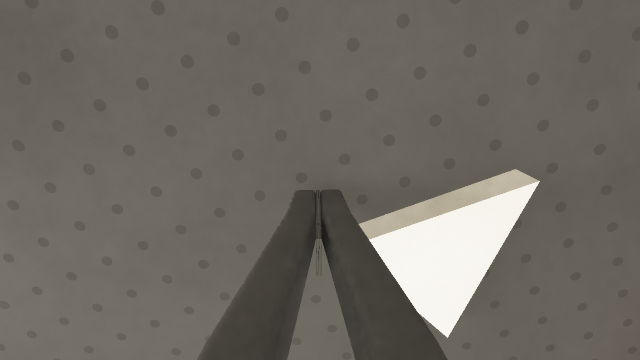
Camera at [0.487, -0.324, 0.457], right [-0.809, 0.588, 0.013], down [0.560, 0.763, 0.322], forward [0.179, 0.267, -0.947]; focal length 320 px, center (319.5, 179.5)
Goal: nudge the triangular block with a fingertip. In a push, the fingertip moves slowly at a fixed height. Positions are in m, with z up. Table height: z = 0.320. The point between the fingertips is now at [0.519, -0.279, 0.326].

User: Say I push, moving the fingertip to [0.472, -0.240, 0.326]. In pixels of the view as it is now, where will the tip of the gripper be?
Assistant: [453, 210]

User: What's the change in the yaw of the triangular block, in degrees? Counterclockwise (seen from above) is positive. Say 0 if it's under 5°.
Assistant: -15

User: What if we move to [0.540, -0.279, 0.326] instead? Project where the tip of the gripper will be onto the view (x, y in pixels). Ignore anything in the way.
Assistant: [279, 230]
